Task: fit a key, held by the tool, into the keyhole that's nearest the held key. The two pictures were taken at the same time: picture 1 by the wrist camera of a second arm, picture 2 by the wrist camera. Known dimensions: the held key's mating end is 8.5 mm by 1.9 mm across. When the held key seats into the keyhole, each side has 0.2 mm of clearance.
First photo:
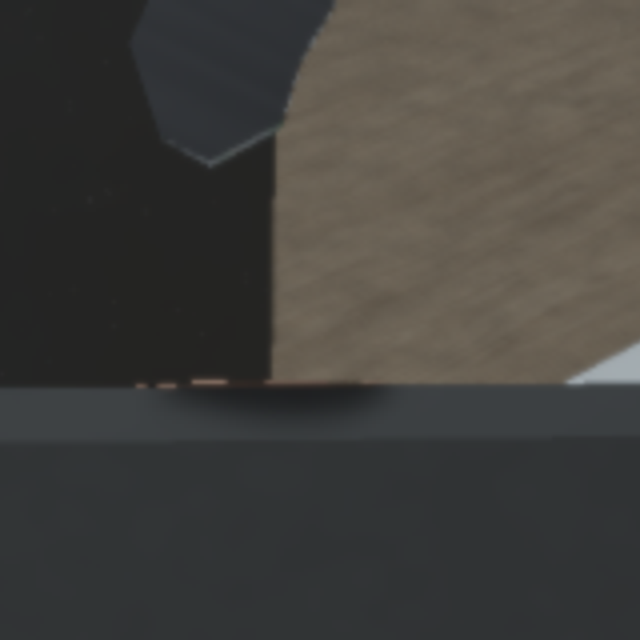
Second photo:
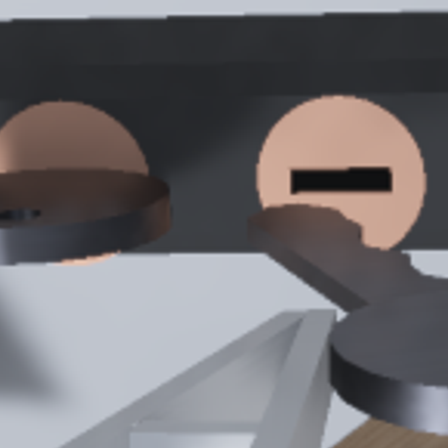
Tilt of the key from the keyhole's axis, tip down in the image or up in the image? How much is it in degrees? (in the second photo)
Up, 1 deg
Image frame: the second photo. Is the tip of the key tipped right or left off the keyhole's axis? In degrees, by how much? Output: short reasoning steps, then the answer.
Tip at (284, 216)
30 mm back along its center line: (435, 315)
If it were straight, that would be at (230, 321)
The difference has a component of 200.2 px right
At about 14.72 px/mm, that's 200.2 / 14.72 = 13.6 mm
Its tail end leans asin(13.6 / 30) = 27° that way, so its tip points left
Final answer: Left, 27 deg
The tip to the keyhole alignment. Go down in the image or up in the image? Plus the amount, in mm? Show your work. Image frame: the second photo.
Tip at (284, 216), keyhole at (341, 180)
Gap along the axis ≈ 10.8 mm
Pushed straight in, it lands at (299, 186)
Its miss has a component of 6.6 px down in the image
Scale that way ≈ 11.44 px/mm
Offset = 6.6 / 11.44 = 0.6 mm
Final answer: Up, 0.6 mm
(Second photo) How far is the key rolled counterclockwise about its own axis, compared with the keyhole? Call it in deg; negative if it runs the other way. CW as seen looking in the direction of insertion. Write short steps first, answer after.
Across its tip, its midline runs from (284, 204) to (284, 227)
Matched to the keyhole, that would run from (283, 204) to (285, 227)
So it's rolled about 2° clockwise
Final answer: -2
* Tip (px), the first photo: (186, 151)
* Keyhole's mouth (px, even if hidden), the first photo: (267, 391)
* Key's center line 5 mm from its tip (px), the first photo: (233, 48)
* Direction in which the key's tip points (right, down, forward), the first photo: [-0.44, 0.88, 0.15]
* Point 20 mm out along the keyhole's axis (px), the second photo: (316, 237)
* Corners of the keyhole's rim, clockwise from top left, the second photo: (289, 168), (391, 166), (392, 192), (291, 193)
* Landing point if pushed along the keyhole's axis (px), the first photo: (190, 391)
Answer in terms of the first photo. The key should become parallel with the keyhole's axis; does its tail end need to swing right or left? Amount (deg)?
Left, 27 deg
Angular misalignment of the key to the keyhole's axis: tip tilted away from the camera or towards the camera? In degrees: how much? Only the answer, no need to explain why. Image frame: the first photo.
Away, 1 deg
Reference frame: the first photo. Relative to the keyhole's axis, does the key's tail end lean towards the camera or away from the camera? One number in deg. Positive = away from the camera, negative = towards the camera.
-1
